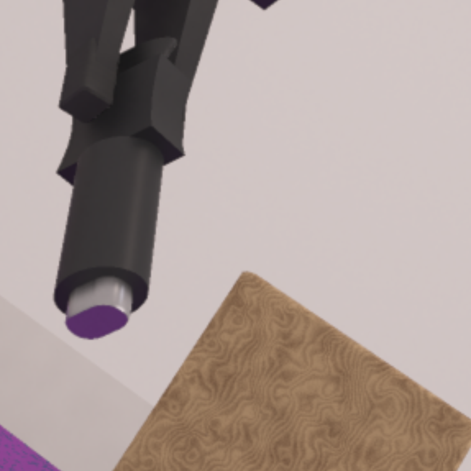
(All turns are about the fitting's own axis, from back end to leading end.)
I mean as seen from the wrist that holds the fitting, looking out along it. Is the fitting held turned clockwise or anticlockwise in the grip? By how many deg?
anticlockwise, 11°

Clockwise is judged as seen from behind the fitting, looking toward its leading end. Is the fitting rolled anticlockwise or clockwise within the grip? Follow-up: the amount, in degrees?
anticlockwise, 11°

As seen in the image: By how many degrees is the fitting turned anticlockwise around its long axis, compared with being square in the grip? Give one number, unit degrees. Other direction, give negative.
-11
